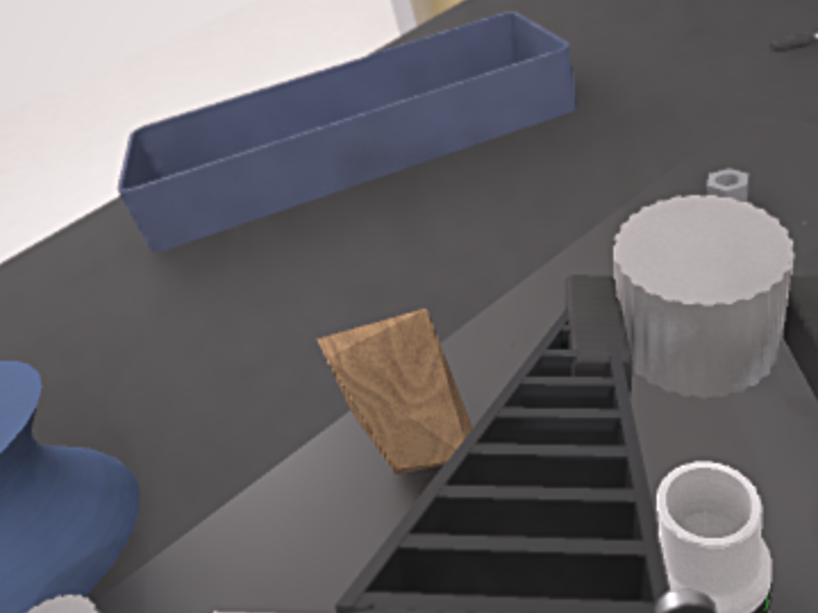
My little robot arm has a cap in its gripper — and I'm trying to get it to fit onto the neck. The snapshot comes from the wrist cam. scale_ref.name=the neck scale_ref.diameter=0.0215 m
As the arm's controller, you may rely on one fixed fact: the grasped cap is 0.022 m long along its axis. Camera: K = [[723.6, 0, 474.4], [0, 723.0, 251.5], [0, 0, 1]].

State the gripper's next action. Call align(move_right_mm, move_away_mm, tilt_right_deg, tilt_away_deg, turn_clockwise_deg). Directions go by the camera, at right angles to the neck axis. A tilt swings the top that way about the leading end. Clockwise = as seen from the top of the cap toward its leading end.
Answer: align(0.6, -4.7, -3, 5, 0)
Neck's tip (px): (708, 501)
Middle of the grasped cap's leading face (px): (697, 336)
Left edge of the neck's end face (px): (658, 498)
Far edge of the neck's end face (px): (706, 462)
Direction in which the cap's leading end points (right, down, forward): [0.17, 0.76, 0.63]
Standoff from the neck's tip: 43.1 mm
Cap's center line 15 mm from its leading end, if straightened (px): (694, 272)
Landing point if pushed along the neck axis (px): (704, 483)
